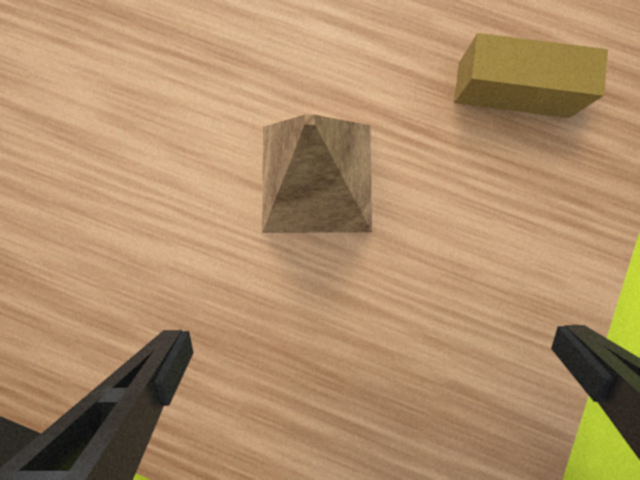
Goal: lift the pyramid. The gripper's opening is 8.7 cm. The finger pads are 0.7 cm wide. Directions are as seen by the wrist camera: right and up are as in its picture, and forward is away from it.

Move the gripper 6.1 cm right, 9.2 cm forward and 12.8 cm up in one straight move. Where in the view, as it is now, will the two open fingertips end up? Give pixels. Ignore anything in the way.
[380, 30] and [558, 25]

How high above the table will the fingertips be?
0.3 cm

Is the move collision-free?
No.

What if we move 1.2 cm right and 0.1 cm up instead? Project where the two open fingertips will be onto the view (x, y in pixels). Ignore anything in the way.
[243, 336] and [605, 331]

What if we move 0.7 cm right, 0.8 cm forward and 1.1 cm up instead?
[227, 292] and [559, 287]

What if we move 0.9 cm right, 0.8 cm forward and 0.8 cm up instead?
[237, 303] and [569, 299]

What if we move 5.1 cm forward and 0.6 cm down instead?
[238, 320] and [467, 317]

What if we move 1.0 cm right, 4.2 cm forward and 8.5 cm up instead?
[261, 72] and [507, 65]

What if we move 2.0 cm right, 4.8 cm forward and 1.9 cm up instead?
[289, 254] and [525, 250]

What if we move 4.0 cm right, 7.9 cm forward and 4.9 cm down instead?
[339, 401] and [532, 400]
